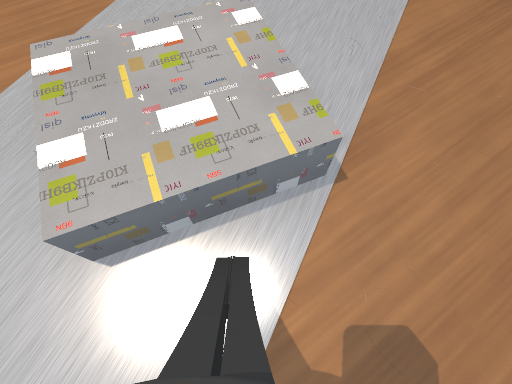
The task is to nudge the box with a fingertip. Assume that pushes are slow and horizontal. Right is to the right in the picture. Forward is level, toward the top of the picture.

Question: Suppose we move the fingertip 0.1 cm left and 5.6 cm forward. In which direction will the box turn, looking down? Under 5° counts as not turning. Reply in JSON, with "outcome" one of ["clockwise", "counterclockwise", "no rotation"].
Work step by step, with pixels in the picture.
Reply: The push goes from [233, 263] to [234, 165].
In the picture, it goes mostly up.
The center of mass is at [179, 110]. Projected to the push's height, it's at [184, 124].
The push's line passes right of the center of mass.
Pushing up, right of the center of mass, turns it counterclockwise.
Answer: {"outcome": "counterclockwise"}

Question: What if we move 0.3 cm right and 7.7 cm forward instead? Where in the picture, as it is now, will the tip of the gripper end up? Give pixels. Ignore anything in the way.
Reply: [242, 136]

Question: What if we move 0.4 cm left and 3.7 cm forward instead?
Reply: [228, 195]
